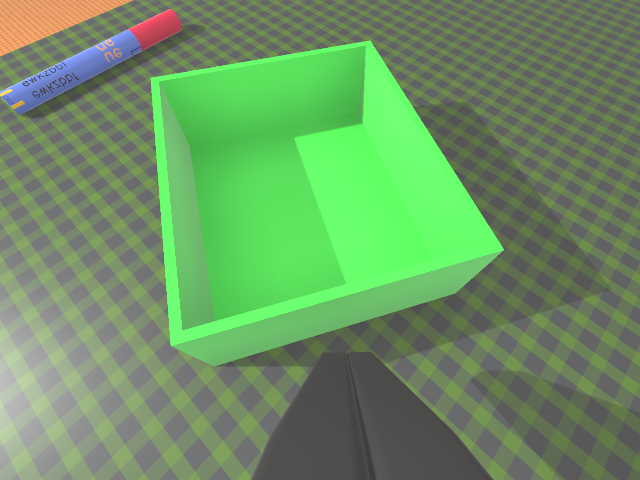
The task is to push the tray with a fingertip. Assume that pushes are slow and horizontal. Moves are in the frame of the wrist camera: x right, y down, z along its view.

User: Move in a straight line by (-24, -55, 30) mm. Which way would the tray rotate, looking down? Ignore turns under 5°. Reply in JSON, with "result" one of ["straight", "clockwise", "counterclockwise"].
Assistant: {"result": "clockwise"}
